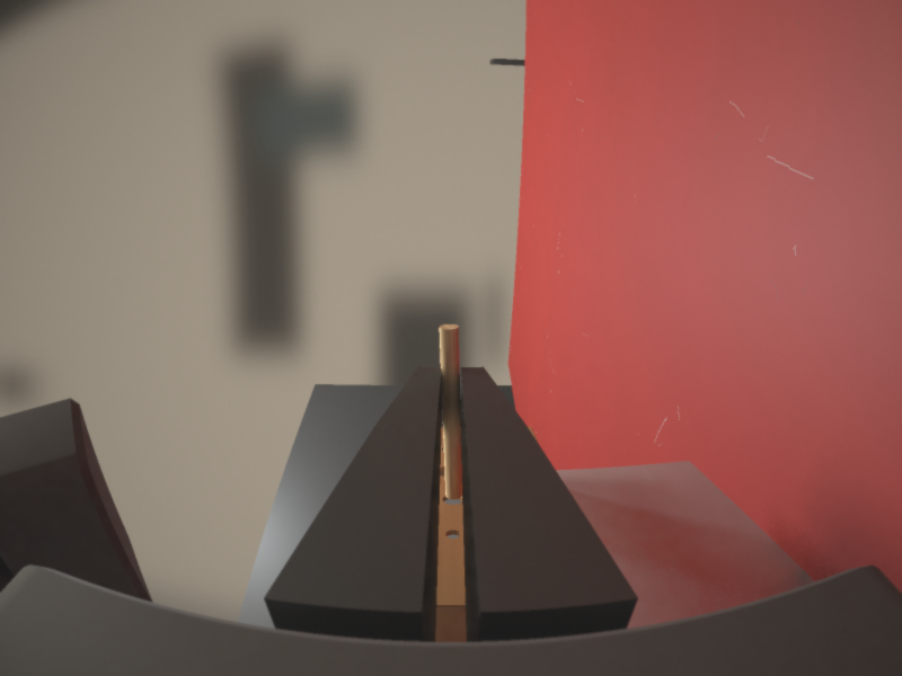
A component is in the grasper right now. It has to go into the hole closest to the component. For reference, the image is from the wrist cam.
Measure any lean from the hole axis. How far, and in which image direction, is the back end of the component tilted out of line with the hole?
2° to the left
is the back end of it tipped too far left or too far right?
left
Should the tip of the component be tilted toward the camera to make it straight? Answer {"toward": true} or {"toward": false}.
{"toward": true}
